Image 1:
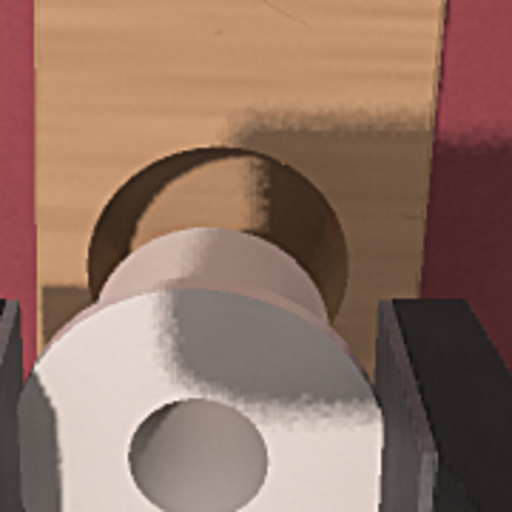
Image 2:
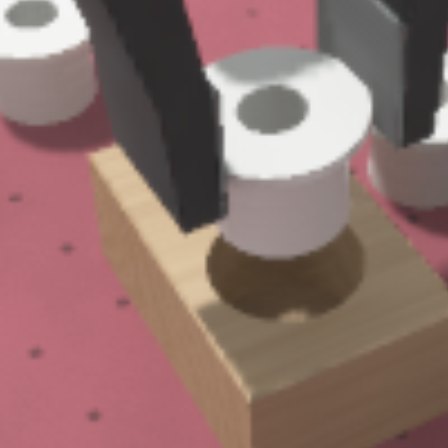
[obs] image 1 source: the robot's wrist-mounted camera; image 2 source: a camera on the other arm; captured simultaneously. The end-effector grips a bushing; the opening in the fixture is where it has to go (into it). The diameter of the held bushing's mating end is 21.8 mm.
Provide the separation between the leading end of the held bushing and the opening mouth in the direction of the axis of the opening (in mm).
13.3 mm
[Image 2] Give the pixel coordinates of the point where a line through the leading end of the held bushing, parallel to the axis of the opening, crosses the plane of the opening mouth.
[283, 265]
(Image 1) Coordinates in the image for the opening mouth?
[217, 269]
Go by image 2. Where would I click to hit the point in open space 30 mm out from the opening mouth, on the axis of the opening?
[282, 122]
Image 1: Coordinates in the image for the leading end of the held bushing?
[210, 336]
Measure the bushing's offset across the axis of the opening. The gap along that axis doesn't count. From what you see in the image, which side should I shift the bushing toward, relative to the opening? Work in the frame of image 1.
The right
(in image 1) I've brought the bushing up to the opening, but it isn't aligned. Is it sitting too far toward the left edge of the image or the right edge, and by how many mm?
The left edge, 0.8 mm
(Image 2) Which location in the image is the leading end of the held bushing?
[282, 207]
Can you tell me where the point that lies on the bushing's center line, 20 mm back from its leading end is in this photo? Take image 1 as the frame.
[198, 455]
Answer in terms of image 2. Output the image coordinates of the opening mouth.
[286, 261]
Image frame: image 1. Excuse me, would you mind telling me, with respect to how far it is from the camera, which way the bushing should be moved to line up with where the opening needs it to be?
Nearer the camera
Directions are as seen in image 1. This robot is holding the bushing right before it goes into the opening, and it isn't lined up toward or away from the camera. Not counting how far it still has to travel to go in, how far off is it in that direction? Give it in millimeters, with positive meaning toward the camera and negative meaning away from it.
-0.6 mm
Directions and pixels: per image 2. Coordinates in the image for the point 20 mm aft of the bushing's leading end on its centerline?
[272, 112]
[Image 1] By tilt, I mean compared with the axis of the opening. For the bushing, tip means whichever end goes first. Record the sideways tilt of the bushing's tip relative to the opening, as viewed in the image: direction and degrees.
Right, 3°
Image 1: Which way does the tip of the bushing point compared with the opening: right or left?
Right
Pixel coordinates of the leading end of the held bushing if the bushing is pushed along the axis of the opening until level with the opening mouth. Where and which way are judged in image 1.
[209, 275]
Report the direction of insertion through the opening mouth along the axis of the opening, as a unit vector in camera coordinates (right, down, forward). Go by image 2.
[-0.02, 0.74, 0.68]
